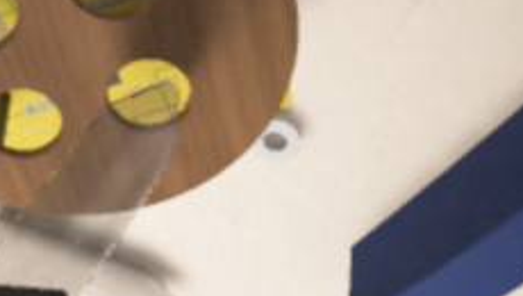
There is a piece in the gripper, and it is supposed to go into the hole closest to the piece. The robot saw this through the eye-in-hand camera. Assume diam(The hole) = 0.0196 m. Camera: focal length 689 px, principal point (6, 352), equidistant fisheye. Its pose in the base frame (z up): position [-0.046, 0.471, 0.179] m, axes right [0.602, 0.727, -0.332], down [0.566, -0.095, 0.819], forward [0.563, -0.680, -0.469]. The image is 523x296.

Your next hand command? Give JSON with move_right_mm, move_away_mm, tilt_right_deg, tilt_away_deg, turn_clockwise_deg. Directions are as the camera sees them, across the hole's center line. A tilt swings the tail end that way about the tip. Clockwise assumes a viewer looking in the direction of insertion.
{"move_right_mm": -5.1, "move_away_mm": 2.5, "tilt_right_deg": 31, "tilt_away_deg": -7, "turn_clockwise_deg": 0}

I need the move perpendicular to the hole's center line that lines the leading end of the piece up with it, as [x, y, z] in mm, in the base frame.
[0.3, -5.5, 1.4]

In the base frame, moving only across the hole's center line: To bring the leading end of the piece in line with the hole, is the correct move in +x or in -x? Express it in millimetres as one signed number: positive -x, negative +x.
-0.3

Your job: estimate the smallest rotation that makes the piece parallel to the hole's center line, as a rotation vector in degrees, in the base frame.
[-31, 7, 1]

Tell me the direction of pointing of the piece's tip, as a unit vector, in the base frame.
[0.04, 0.29, -0.96]

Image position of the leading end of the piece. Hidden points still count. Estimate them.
(170, 88)

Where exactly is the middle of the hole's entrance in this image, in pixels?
(149, 96)

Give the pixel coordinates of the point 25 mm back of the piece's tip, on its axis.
(119, 159)

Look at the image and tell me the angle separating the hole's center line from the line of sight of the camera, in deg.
33

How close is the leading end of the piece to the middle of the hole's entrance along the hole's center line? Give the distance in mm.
1.4 mm

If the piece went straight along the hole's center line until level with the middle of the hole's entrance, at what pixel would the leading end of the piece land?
(169, 85)

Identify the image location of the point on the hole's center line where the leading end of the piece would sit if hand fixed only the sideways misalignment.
(150, 100)
